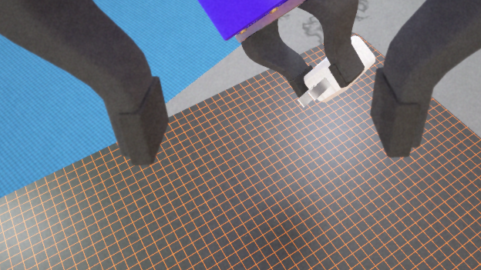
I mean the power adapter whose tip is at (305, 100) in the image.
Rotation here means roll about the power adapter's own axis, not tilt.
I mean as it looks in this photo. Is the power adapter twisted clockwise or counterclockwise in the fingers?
counterclockwise
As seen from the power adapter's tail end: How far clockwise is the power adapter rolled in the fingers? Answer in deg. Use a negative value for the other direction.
11
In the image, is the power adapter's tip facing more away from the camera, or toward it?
toward
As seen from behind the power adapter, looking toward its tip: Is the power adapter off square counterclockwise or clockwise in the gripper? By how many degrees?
11° clockwise
